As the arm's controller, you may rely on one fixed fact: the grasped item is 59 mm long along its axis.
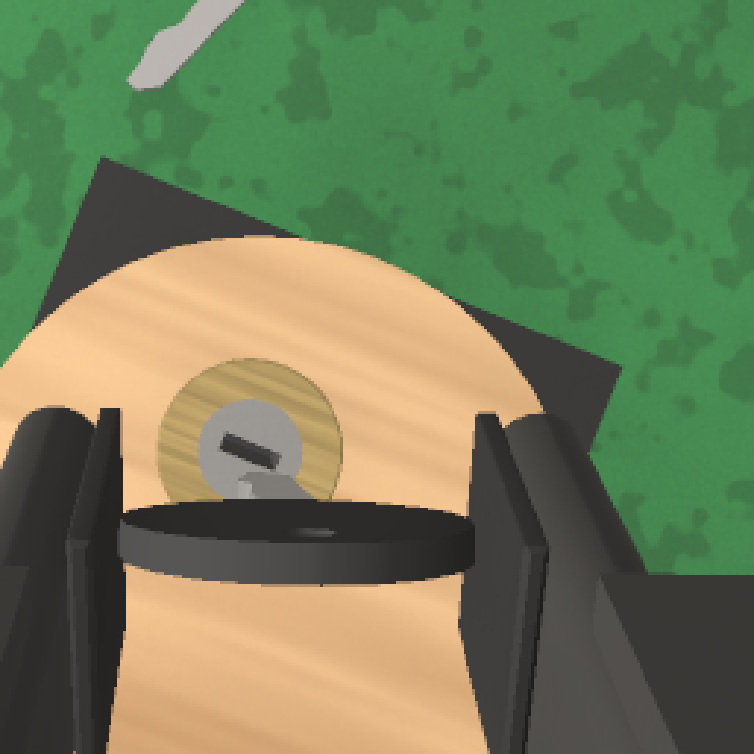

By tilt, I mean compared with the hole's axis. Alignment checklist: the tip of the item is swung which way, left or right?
left

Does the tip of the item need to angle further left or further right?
Further right

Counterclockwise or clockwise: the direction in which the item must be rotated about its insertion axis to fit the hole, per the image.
clockwise

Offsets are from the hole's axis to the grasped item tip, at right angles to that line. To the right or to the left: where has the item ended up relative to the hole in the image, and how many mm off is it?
To the right, 0.6 mm

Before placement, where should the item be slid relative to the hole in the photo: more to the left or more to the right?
It should be slid more to the left.

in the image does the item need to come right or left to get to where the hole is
left

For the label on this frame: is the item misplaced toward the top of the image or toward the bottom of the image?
Bottom

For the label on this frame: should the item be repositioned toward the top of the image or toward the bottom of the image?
Top
